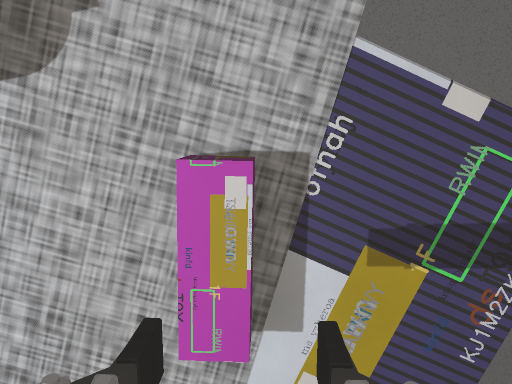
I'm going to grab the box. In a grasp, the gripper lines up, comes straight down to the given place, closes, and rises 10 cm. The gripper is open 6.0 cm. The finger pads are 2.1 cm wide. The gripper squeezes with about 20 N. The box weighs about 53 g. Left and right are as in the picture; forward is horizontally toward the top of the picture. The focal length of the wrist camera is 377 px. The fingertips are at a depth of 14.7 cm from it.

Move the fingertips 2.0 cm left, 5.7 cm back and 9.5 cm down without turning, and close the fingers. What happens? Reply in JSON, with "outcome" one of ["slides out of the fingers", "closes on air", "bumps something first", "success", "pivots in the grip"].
{"outcome": "success"}
